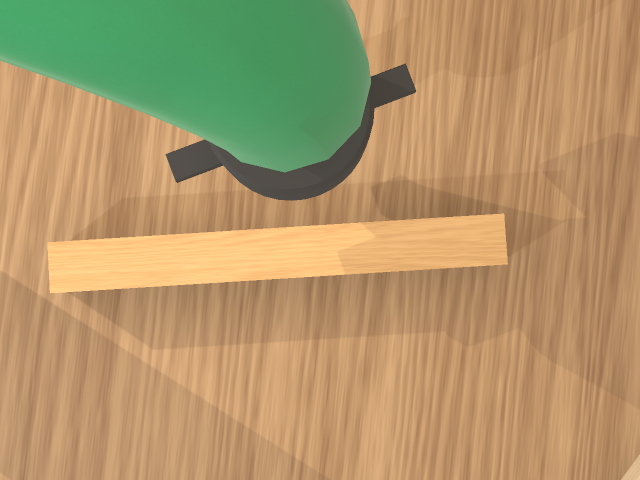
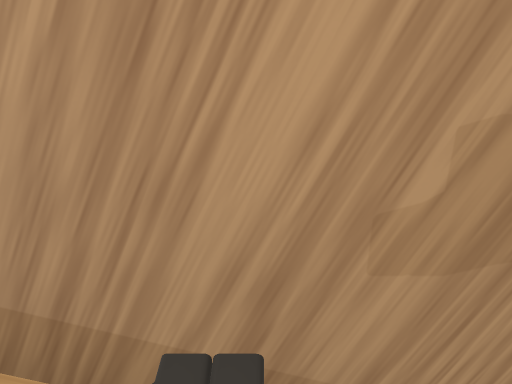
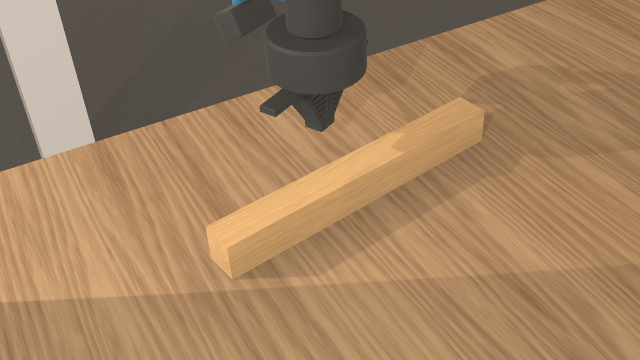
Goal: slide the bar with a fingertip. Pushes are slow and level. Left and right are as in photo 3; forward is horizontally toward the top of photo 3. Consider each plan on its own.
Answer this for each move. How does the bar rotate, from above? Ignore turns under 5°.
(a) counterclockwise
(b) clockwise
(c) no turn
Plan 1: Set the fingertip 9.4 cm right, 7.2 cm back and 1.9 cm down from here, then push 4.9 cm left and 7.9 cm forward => a
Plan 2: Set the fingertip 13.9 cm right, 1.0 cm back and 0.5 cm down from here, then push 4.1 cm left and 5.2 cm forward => a
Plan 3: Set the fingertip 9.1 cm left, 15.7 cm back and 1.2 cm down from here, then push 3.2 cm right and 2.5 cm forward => c
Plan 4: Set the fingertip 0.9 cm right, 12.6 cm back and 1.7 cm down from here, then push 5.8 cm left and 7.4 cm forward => b
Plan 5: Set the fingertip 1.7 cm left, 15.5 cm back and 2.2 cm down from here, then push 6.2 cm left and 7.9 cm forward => b
